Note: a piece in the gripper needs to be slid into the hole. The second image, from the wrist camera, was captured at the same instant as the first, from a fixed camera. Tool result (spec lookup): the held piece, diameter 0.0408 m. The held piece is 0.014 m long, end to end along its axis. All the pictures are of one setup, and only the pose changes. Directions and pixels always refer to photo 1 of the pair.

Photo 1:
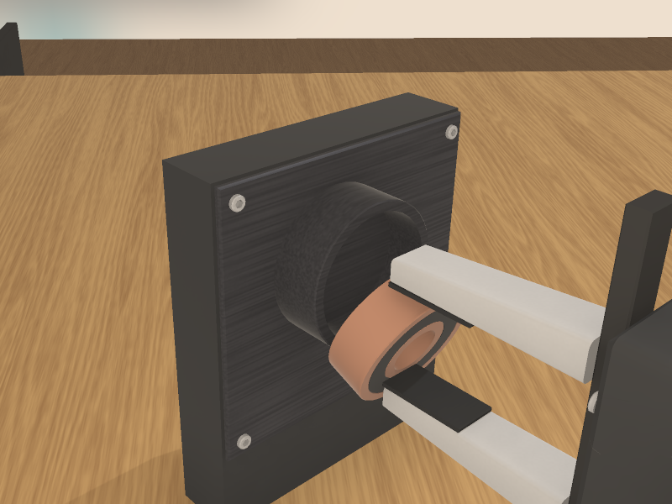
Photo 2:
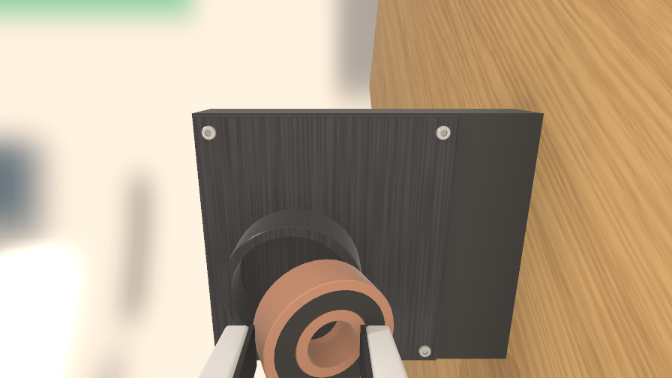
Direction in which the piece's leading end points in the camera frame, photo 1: [-0.63, -0.65, 0.42]
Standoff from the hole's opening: 8 mm

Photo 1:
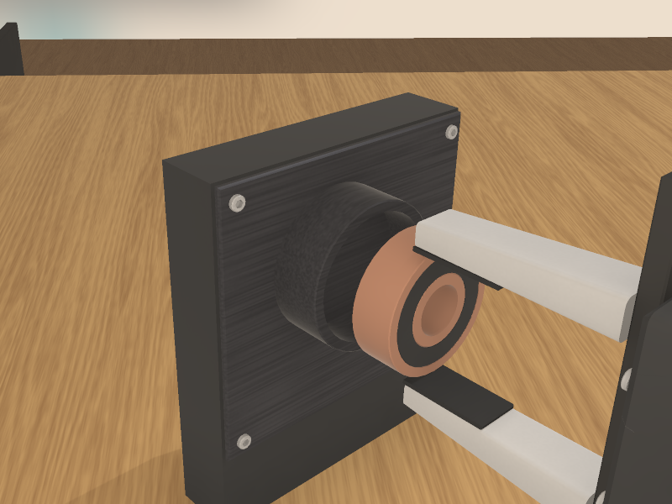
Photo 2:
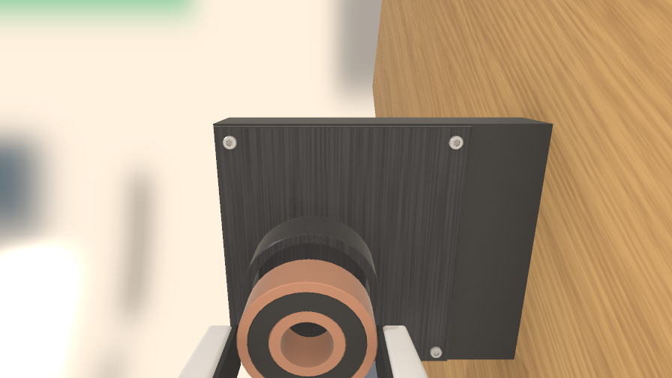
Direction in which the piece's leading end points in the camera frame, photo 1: [-0.69, -0.35, 0.64]
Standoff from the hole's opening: 11 mm

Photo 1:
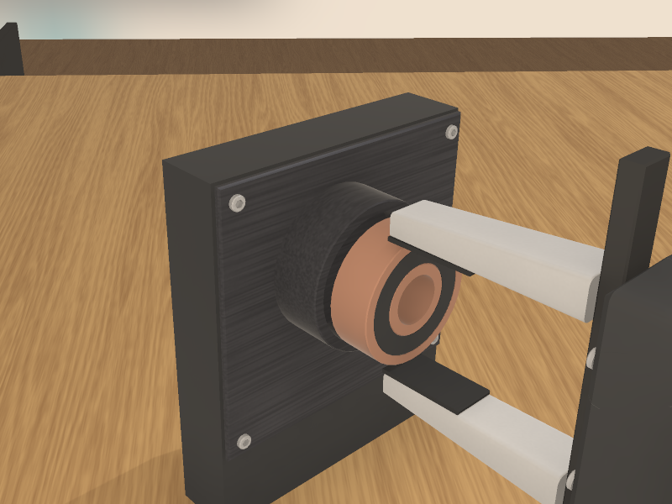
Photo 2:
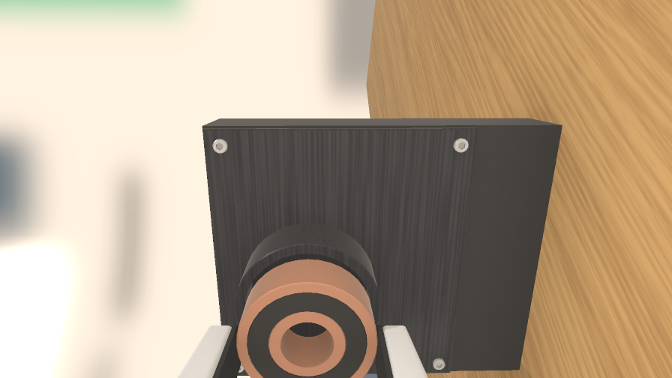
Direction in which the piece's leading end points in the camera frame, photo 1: [-0.69, -0.35, 0.64]
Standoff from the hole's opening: 3 mm

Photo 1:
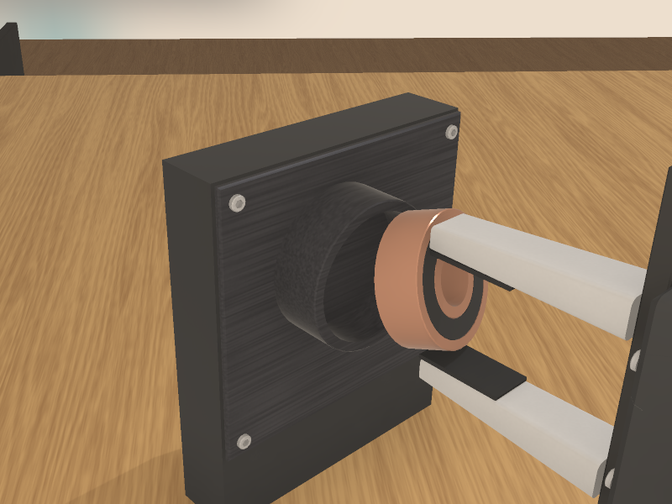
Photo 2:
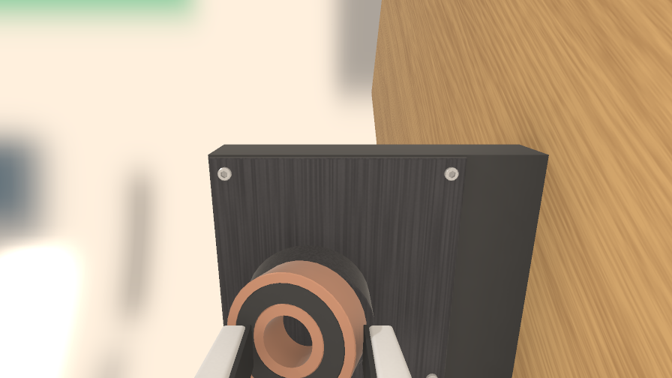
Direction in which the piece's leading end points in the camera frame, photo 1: [-0.79, 0.02, 0.61]
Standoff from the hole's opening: 8 mm

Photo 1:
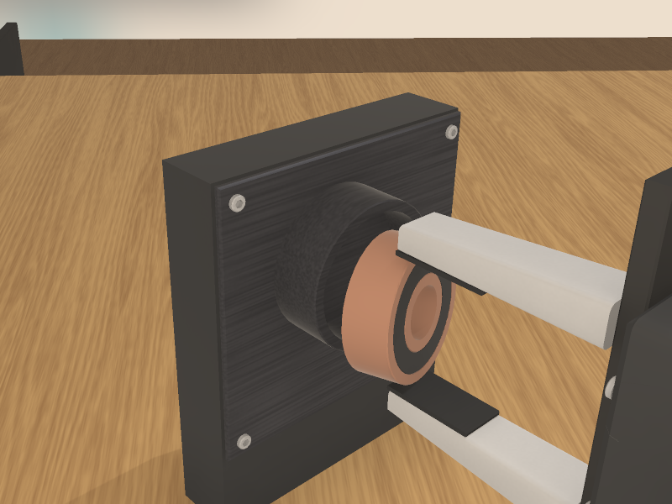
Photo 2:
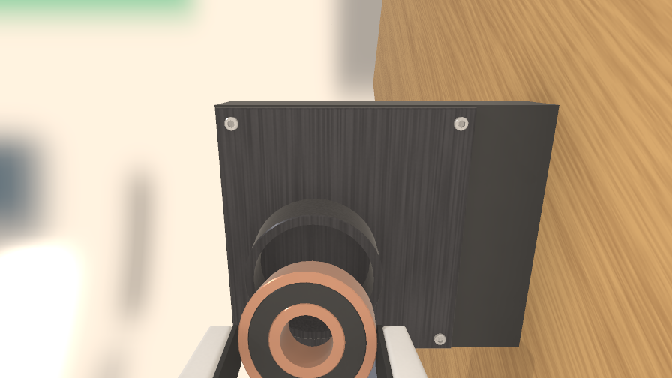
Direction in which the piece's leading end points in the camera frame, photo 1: [-0.84, -0.20, 0.50]
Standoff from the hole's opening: 11 mm
